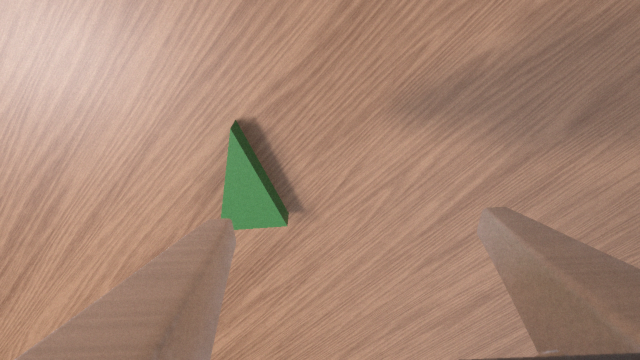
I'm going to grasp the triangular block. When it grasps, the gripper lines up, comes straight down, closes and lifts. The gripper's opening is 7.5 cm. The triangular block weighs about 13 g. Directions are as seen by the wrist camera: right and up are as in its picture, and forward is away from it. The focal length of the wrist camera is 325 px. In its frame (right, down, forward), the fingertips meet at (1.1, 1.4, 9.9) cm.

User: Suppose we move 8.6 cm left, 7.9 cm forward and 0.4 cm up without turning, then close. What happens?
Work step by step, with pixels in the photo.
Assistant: Open fingertips: (114, 200) and (251, 194)
Their height above the table: 1.0 cm
Way in: a finger hits the triangular block at (252, 203).
Answer: A finger hits the triangular block on the way in.

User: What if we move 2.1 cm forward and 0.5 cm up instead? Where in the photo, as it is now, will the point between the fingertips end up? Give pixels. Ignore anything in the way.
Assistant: (350, 205)

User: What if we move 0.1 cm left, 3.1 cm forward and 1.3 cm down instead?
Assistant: (345, 246)

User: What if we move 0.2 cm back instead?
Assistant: (357, 226)

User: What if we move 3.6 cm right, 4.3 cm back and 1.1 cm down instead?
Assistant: (588, 323)

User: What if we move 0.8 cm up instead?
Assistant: (356, 198)

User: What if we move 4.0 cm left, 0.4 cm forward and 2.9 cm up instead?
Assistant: (230, 133)

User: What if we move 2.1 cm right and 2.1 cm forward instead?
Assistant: (405, 217)

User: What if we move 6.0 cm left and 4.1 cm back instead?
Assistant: (46, 257)
